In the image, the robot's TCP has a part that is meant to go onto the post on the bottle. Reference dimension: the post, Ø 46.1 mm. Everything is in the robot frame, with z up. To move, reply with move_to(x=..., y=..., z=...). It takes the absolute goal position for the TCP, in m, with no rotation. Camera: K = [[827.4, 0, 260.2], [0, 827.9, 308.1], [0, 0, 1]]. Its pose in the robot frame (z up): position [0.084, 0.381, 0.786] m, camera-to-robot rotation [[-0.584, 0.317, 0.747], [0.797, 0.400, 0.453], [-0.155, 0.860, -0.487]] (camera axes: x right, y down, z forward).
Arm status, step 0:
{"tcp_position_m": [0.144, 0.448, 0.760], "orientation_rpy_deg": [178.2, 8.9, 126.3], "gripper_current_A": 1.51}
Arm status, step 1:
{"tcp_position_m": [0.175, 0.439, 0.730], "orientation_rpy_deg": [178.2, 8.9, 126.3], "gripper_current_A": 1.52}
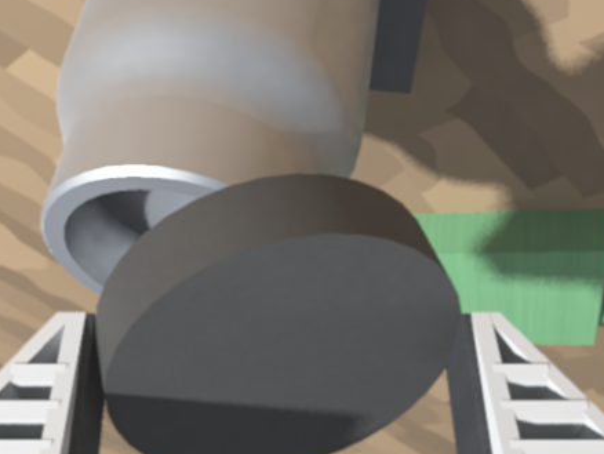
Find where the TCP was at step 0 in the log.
[0.144, 0.448, 0.760]

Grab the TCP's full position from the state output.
[0.175, 0.439, 0.730]

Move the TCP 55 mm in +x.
move_to(x=0.230, y=0.439, z=0.730)

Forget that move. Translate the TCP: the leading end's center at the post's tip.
move_to(x=0.191, y=0.430, z=0.719)
